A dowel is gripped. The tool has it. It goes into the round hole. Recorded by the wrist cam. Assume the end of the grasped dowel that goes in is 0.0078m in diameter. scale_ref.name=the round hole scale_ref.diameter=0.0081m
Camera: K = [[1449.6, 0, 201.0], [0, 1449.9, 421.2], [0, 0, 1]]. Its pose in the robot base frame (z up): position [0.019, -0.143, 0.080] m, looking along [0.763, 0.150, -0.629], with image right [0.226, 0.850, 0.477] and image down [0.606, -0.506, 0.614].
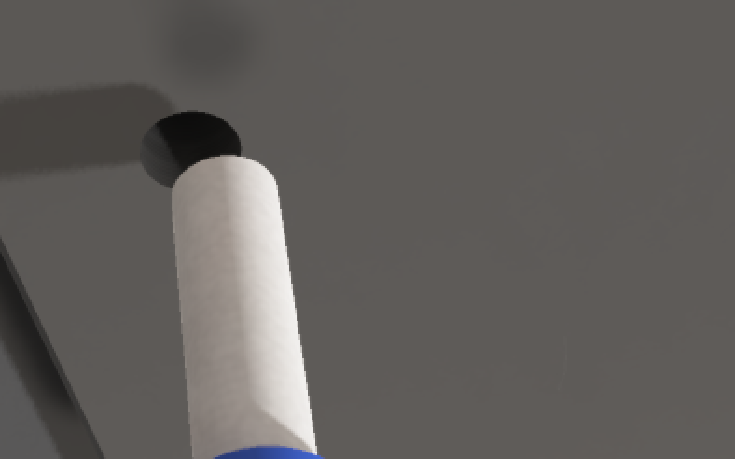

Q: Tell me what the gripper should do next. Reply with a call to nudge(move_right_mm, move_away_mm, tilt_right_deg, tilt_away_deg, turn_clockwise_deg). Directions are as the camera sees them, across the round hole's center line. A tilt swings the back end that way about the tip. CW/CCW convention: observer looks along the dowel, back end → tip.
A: nudge(-2.2, 3.3, 0, -1, 0)
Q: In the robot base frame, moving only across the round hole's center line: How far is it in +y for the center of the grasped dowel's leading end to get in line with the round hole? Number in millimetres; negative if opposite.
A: -2
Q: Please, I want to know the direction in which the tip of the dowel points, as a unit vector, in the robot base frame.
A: [-0.02, 0.43, -0.90]
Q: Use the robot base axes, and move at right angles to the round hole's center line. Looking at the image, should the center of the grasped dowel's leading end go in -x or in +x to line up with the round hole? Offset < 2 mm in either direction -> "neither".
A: +x
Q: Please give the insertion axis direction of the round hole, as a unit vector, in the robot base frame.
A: [0.00, 0.43, -0.90]
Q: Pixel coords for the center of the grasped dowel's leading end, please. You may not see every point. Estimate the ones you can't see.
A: (223, 186)
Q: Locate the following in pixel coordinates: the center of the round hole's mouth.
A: (190, 152)
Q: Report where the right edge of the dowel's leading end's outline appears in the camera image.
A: (260, 182)
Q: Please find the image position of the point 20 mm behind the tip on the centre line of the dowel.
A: (247, 395)
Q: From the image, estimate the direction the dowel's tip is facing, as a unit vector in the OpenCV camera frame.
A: [-0.07, -0.78, 0.62]
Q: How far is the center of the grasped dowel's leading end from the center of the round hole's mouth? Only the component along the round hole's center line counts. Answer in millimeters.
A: 8 mm
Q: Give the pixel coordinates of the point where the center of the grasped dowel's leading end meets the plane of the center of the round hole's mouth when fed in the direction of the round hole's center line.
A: (215, 116)
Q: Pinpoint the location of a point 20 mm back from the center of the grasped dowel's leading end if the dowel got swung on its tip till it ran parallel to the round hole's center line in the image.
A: (245, 392)
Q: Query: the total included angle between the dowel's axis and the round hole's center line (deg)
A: 1°
